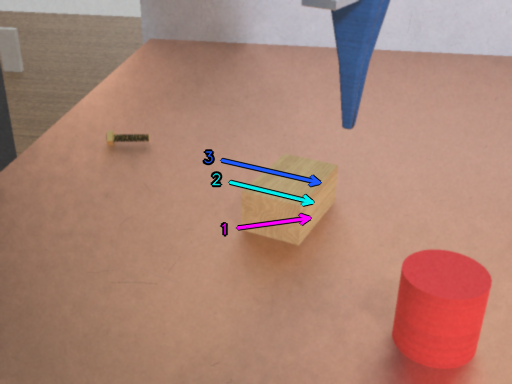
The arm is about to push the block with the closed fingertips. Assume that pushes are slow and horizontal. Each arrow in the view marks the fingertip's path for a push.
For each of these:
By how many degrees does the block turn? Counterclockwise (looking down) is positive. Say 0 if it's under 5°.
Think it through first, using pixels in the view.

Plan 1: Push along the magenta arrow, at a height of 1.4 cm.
Center of mass: [291, 196]
Path: [238, 227] to [309, 218]
Looking along the push, its line passes 3.2 cm right of the center of mass.
Pushing on the right turns it counterclockwise.
Answer: 28
